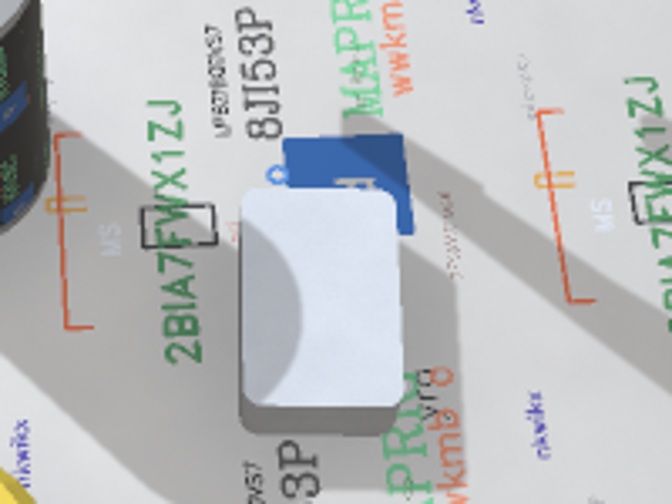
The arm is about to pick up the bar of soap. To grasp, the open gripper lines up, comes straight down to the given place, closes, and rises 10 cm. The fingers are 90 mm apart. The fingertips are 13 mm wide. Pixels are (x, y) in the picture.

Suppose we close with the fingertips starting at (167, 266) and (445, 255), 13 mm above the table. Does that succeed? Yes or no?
Yes
